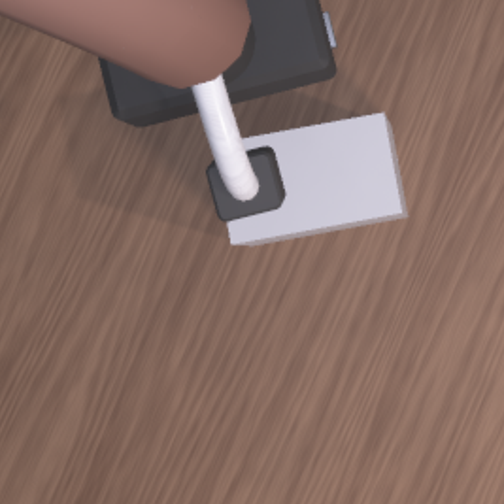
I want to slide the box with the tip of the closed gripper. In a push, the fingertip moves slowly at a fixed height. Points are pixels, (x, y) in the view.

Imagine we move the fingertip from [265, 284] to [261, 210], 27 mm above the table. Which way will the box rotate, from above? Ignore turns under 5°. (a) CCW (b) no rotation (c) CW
c
